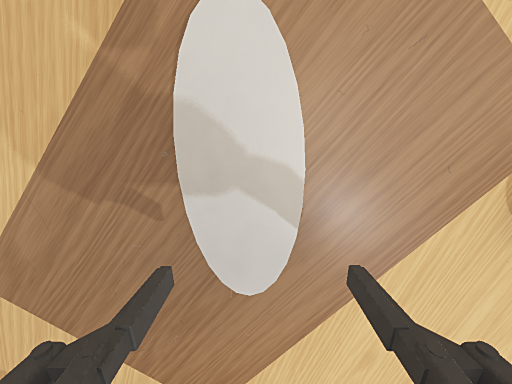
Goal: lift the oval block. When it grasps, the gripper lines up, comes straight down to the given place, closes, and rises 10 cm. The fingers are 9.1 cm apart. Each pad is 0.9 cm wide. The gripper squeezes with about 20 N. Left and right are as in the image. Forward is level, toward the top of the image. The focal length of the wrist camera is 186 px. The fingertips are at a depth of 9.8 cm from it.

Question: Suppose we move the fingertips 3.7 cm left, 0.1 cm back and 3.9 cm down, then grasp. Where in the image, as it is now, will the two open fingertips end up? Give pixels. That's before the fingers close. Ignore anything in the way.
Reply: [146, 238] and [271, 237]

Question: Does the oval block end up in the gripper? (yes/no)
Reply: no

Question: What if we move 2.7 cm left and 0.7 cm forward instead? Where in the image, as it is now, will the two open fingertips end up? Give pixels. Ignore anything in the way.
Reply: [119, 263] and [295, 262]

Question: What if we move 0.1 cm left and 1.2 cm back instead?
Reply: [174, 294] and [341, 293]

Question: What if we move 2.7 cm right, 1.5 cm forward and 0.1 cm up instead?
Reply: [223, 251] and [407, 250]

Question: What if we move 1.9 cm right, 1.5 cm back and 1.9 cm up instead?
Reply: [200, 332] and [404, 332]
